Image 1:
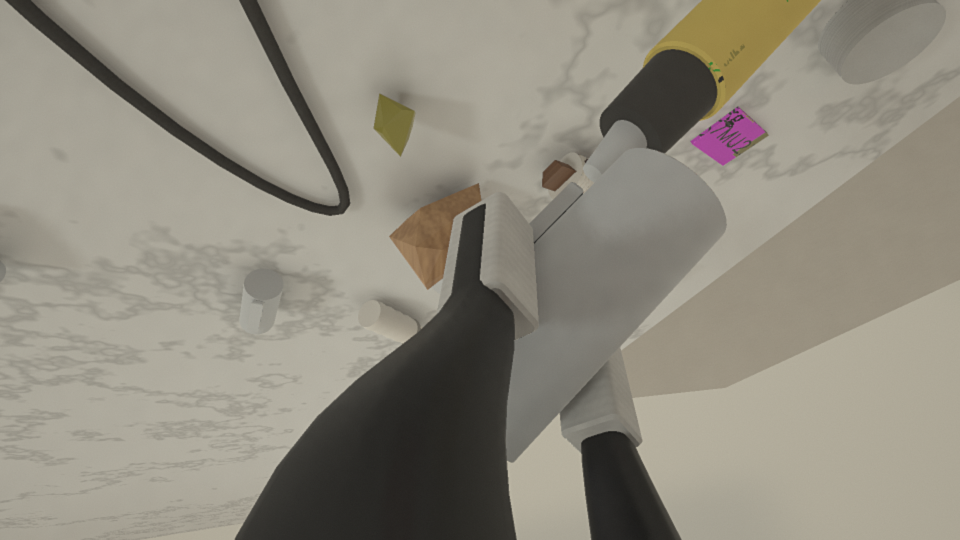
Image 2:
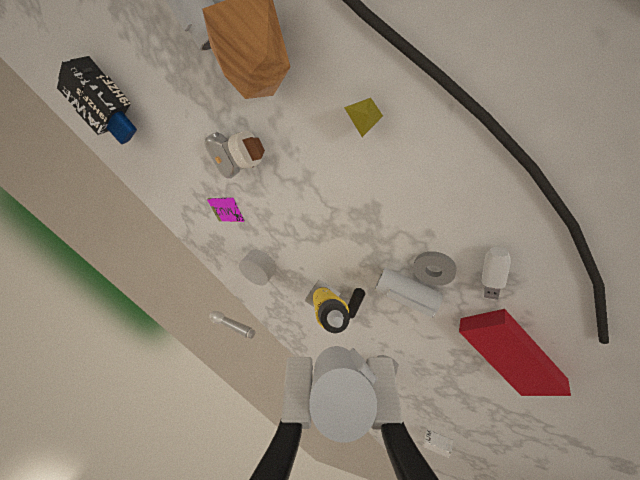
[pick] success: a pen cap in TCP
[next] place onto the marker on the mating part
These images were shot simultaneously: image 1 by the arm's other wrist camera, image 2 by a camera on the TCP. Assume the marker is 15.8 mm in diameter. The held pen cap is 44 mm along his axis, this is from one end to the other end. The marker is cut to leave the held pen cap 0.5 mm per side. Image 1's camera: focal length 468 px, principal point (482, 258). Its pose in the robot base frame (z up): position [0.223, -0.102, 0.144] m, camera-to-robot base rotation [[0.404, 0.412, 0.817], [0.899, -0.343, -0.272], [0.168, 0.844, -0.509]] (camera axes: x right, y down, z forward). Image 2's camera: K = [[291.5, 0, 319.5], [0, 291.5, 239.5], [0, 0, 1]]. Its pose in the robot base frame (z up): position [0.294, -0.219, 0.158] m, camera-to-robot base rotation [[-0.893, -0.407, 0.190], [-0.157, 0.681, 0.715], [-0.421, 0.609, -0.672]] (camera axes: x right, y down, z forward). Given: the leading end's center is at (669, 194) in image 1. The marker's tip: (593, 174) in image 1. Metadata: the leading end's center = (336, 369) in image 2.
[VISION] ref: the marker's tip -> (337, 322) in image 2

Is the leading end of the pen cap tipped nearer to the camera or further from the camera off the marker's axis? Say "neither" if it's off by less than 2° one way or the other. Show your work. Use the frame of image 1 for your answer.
If it were straight, the pen cap would be seen about 57° from end-on
It's seen about 63° from end-on
Its back end leans 63 - 57 = 6° further from the camera, so its leading end points nearer to the camera
Answer: Nearer

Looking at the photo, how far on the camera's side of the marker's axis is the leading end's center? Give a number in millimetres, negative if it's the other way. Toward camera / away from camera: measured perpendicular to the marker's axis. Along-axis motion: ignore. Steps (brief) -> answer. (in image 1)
Leading end at (669, 194), marker at (593, 174)
Gap along the axis ≈ 2.8 mm
Pushed straight on, it lands at (680, 183)
Its miss has a component of 50.4 px nearer to the camera
Scale that way ≈ 3.27 px/mm
Offset = 50.4 / 3.27 = 15.4 mm
Answer: 15.4

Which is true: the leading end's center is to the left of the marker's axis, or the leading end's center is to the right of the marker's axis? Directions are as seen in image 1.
Right

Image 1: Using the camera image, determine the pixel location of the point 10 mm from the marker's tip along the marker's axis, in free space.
(558, 209)

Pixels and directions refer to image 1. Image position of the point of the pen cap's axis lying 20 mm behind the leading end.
(581, 288)

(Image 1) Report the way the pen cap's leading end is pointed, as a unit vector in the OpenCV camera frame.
[0.70, -0.70, 0.11]

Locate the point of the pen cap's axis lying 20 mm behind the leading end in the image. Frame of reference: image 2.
(338, 381)

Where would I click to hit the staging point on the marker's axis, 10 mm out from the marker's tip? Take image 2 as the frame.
(339, 326)

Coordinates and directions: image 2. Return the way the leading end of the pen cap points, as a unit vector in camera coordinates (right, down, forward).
[0.01, 0.21, 0.98]

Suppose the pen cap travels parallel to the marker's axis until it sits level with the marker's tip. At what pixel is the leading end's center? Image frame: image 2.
(336, 367)

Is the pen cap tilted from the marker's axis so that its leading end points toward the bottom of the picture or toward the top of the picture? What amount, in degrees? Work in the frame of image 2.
6° down

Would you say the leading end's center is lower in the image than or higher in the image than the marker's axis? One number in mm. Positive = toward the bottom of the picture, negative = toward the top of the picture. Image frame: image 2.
19.4

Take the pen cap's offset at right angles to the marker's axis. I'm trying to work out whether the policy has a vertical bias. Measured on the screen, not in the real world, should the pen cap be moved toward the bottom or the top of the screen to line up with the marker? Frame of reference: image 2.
Top
